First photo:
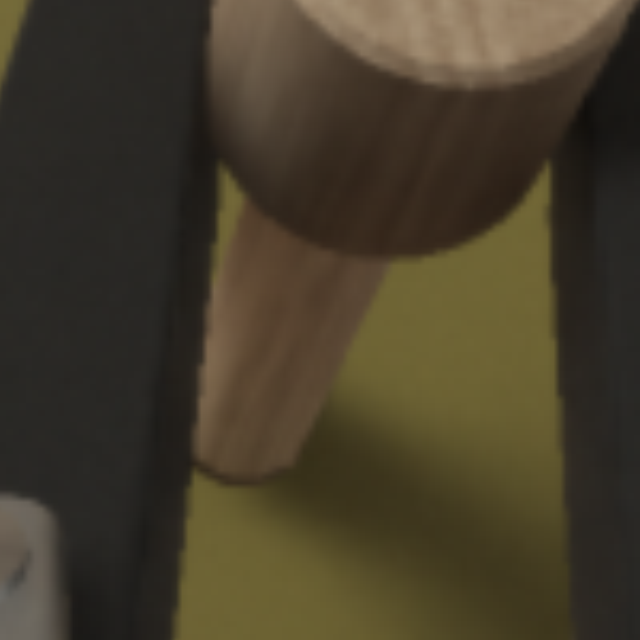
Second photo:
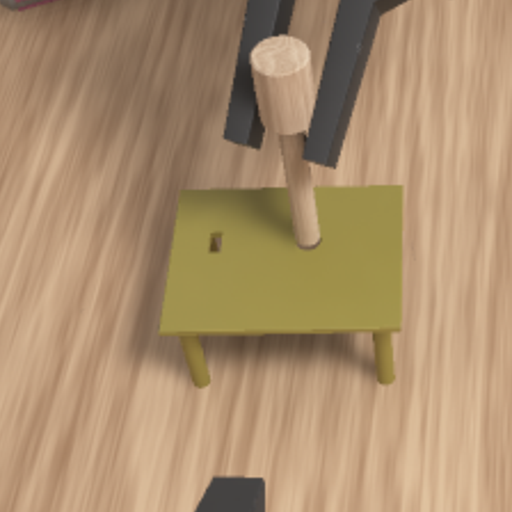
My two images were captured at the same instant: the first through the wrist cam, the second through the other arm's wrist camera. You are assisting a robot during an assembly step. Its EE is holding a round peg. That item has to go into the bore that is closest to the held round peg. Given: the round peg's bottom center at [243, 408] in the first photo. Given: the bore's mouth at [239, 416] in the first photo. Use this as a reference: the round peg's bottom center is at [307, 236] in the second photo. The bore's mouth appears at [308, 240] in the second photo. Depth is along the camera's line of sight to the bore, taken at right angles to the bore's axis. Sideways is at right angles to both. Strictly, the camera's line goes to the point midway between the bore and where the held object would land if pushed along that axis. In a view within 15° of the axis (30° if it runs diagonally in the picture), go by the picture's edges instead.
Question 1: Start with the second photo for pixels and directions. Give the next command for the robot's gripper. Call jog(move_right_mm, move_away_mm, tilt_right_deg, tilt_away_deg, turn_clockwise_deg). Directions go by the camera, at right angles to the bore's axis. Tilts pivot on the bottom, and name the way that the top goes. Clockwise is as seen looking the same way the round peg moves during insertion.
jog(0.0, 0.0, 0, 0, 0)
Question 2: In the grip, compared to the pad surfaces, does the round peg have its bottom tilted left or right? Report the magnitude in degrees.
right, 7°
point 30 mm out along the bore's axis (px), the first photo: [324, 214]
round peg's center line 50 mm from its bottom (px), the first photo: [406, 20]
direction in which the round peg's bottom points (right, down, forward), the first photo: [-0.12, 0.49, 0.86]
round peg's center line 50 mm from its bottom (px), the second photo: [285, 94]
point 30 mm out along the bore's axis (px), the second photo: [295, 160]
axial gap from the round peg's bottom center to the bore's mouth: 1.5 mm
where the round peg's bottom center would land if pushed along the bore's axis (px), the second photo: [308, 240]
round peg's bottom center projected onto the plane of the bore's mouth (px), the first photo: [239, 417]
